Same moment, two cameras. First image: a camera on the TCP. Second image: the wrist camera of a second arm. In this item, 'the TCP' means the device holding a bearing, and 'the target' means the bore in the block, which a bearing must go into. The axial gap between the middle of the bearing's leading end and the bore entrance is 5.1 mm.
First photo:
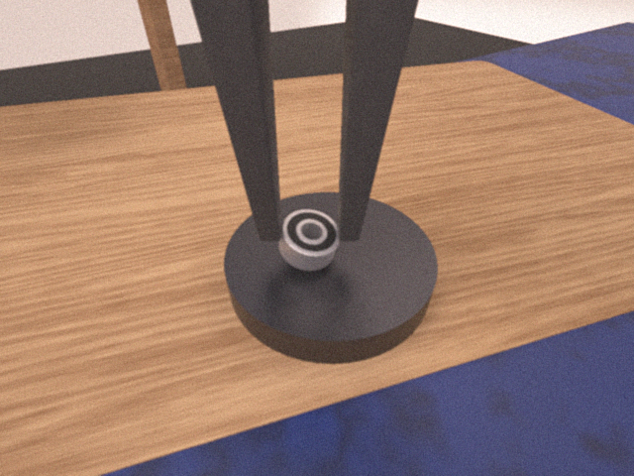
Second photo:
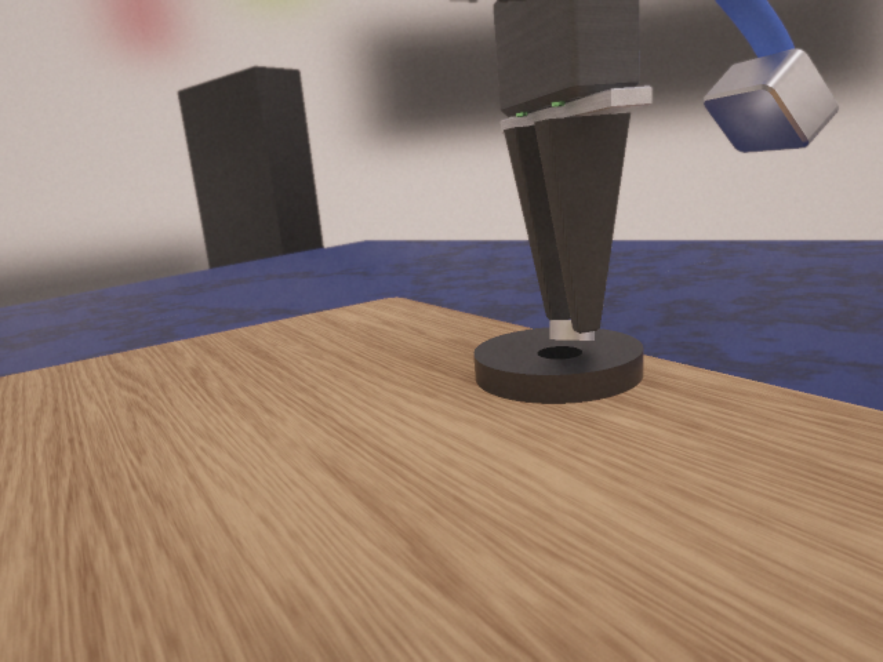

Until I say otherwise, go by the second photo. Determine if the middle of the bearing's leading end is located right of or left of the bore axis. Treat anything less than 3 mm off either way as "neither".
right
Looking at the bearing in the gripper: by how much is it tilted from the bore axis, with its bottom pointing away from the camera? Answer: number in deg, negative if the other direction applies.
-15.6
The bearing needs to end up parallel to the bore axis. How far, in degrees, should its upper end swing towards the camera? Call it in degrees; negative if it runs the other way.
15.6
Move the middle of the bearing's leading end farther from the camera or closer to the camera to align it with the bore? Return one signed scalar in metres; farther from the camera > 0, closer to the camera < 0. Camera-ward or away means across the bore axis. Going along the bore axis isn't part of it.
-0.002
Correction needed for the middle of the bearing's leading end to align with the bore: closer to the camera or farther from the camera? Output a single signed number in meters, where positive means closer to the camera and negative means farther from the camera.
0.002
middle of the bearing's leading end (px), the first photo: [306, 246]
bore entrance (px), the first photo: [309, 246]
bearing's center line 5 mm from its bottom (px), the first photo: [309, 237]
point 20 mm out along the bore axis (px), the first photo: [309, 201]
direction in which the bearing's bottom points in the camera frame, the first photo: [-0.21, 0.61, 0.76]
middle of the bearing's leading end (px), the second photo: [571, 340]
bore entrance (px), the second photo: [559, 352]
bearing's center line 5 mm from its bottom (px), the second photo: [572, 328]
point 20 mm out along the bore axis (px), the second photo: [557, 308]
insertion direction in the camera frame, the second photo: [0.09, 0.97, 0.25]
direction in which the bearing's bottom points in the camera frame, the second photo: [-0.03, 1.00, -0.01]
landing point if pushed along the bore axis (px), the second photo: [572, 351]
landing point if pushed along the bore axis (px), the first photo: [307, 257]
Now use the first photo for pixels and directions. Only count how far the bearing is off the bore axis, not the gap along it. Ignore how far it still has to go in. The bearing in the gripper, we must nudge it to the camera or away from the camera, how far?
Away from the camera, 6 mm.
